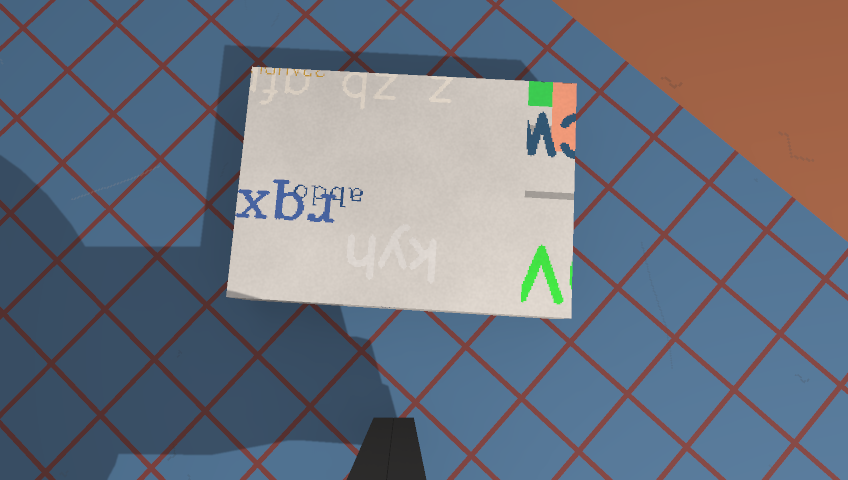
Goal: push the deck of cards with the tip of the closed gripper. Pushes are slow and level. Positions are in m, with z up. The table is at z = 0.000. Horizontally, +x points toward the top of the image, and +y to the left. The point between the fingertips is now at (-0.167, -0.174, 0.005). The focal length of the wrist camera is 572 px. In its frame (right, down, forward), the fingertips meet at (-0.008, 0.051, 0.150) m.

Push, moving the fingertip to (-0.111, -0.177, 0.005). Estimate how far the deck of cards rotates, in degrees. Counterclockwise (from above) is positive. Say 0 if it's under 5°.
0

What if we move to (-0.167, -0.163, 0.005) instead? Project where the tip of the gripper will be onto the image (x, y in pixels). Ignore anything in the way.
(352, 434)

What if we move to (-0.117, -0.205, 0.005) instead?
(509, 243)

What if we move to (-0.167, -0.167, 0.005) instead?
(366, 434)

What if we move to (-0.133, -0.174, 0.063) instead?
(373, 290)
